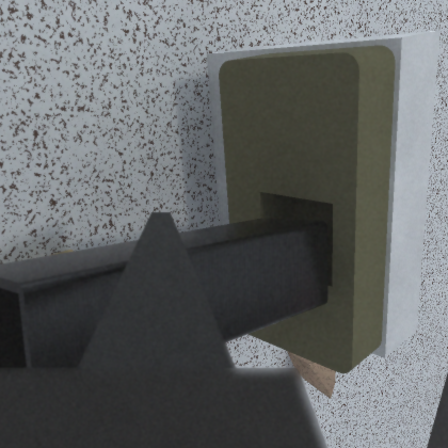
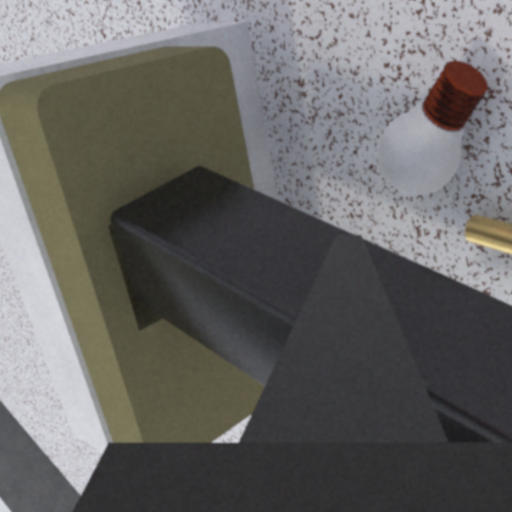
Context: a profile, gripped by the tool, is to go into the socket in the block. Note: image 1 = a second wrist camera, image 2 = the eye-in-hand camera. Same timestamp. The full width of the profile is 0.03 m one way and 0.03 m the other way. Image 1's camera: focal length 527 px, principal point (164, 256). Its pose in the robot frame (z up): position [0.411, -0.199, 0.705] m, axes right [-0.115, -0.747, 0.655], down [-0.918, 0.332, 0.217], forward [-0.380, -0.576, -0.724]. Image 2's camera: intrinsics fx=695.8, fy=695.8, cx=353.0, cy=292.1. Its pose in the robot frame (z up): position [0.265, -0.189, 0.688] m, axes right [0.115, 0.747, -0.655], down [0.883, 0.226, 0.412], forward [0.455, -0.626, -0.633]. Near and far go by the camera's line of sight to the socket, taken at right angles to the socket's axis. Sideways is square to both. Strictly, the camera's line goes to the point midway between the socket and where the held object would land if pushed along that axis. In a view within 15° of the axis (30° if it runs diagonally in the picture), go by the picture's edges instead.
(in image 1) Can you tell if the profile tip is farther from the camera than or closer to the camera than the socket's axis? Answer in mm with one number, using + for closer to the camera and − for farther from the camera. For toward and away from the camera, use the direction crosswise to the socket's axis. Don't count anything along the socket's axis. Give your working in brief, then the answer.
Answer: Image 1: leading end at (291, 259), socket at (295, 237)
Image 2: leading end at (171, 235), socket at (172, 257)
Let g be the gap along the axis, d the offset away from image 1's camera, and s the offset downward in image 1
s ≈ 6.4 mm
In image 1 it looks 4.9 mm out along the axis: 0.66 g + 0.75 d - 0.02 s = 4.9
In image 2 it looks -5.6 mm across the axis (down is positive): -0.96 d - 0.29 s = -5.6
Solving: g = 3.2 mm, d = 3.9 mm
So: -3.9
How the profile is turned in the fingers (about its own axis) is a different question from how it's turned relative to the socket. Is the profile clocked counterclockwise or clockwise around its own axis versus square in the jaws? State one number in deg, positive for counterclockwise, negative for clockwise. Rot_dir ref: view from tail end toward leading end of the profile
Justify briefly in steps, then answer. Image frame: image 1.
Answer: Across its leading end, its midline runs from (290, 219) to (292, 299)
Square in the fingers, that would run from (298, 220) to (284, 296)
So it's rolled about 14° counterclockwise
So: 14
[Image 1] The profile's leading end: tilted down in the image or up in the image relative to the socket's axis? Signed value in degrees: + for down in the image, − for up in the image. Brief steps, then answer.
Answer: Leading end at (291, 259)
50 mm back along its center line: (193, 286)
If it were straight, that would be at (194, 313)
The difference has a component of 24.3 px up in the image
At about 3.24 px/mm, that's 24.3 / 3.24 = 7.5 mm
Its tail end leans asin(7.5 / 50) = 9° that way, so its leading end points down in the image
So: 9
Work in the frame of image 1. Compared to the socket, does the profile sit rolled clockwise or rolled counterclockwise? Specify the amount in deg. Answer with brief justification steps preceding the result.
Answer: Across its leading end, its midline runs from (290, 219) to (292, 299)
Matched to the socket, that would run from (295, 219) to (287, 298)
So it's rolled about 7° counterclockwise
So: 7° counterclockwise
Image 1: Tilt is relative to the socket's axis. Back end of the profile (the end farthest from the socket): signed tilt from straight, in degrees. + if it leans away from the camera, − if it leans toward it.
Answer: -6°
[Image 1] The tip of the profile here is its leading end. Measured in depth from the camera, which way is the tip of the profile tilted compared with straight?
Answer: Away from the camera
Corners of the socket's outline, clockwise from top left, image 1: (259, 191), (332, 203), (332, 286), (263, 266)
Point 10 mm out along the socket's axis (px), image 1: (278, 246)
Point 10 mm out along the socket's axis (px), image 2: (194, 265)
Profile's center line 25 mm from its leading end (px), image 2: (233, 269)
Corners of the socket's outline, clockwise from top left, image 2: (107, 225), (205, 186), (227, 284), (139, 331)
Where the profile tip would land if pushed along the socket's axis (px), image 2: (164, 233)
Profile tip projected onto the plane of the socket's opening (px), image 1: (296, 256)
